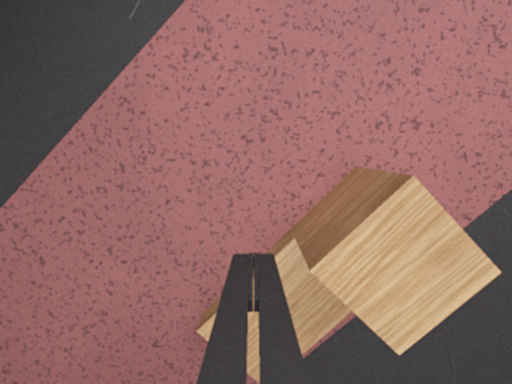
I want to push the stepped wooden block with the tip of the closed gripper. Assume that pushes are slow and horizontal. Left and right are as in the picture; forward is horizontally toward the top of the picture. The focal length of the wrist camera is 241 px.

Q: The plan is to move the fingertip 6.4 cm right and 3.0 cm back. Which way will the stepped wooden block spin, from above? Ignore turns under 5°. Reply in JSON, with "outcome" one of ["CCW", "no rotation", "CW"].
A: {"outcome": "no rotation"}

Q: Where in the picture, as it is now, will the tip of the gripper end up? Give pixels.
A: (393, 318)
